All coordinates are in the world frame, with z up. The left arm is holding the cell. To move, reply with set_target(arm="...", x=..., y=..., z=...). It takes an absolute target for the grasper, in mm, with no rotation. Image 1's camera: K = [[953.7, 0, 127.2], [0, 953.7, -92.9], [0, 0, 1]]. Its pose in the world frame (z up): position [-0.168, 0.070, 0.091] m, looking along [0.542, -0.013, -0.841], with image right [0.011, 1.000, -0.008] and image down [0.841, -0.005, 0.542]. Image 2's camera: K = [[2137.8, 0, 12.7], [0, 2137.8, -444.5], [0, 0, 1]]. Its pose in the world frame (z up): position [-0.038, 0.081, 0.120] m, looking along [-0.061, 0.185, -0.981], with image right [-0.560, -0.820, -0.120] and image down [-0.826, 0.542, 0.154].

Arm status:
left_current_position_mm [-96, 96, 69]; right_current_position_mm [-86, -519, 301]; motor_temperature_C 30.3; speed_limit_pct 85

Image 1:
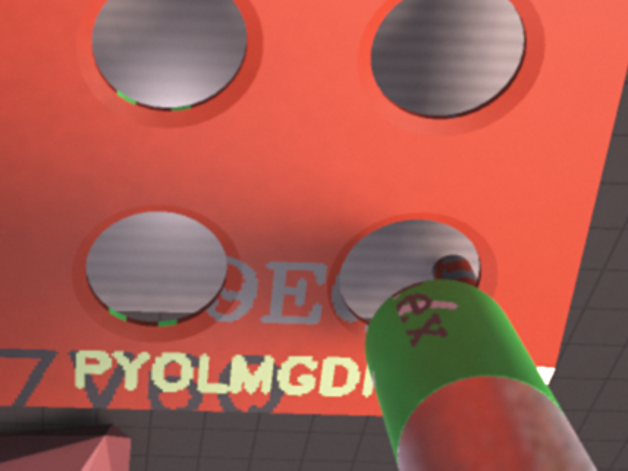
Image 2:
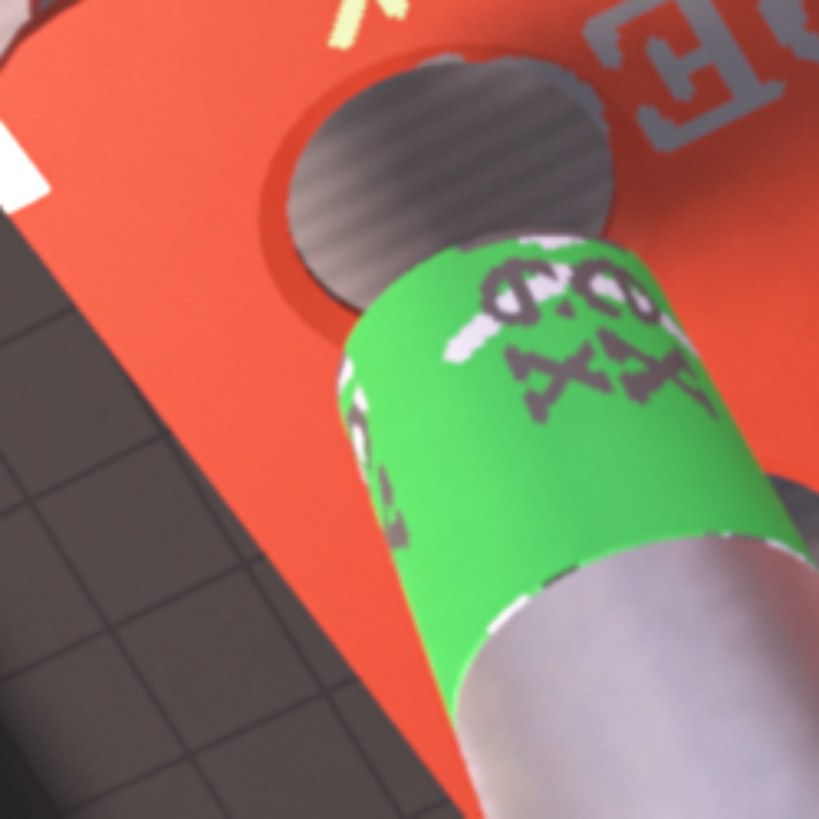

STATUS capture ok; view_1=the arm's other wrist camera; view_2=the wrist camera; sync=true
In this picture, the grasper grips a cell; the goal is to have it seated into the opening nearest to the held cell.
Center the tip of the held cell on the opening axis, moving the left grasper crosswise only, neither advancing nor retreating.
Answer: set_target(arm="left", x=-96, y=96, z=69)
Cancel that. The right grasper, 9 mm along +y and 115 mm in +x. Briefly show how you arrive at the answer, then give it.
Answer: Now at [-86, -519, 301]
Move by [115, 9, 0]
x: -86 + 115 = 29
y: -519 + 9 = -510
z: 301 + 0 = 301
=> set_target(arm="right", x=29, y=-510, z=301)
